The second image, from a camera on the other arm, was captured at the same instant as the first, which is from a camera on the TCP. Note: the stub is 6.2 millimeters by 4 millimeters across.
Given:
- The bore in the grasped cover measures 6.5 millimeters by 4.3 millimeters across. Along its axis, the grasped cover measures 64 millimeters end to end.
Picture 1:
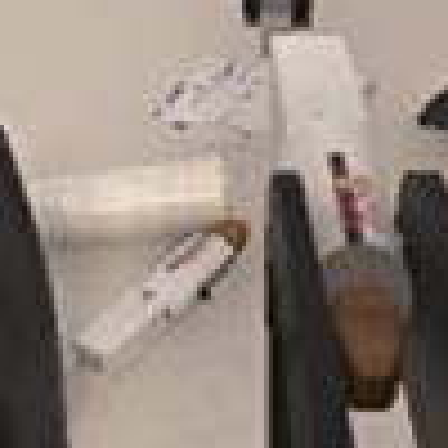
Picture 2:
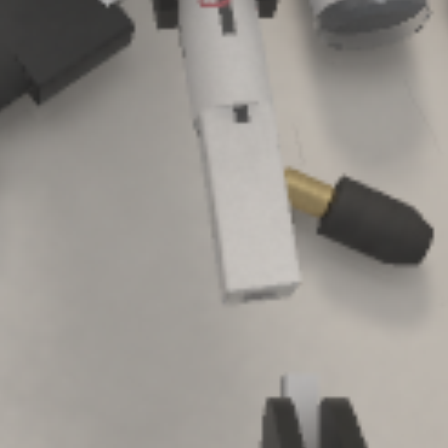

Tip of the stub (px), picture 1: (274, 36)
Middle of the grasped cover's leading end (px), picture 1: (306, 76)
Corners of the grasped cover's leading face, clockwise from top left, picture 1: (270, 35), (345, 35), (341, 117), (268, 117)
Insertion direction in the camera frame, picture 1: [0.12, -0.45, 0.88]
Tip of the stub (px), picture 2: (298, 376)
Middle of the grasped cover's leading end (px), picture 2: (260, 295)
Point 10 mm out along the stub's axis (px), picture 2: (297, 297)
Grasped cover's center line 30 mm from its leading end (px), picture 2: (226, 71)
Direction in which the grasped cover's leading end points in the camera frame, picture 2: [0.13, 0.98, -0.14]
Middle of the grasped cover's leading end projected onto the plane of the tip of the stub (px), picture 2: (261, 377)
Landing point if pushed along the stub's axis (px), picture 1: (309, 41)
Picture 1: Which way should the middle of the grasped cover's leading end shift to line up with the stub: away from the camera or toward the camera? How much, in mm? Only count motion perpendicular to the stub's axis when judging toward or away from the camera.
Toward, 0.2 mm
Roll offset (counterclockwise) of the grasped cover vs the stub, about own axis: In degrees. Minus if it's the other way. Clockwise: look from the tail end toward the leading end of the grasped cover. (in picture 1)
-1
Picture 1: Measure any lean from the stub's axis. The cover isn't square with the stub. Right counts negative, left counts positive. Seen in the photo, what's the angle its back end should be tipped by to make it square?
7°
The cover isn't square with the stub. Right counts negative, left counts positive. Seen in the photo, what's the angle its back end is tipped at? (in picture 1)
-7°
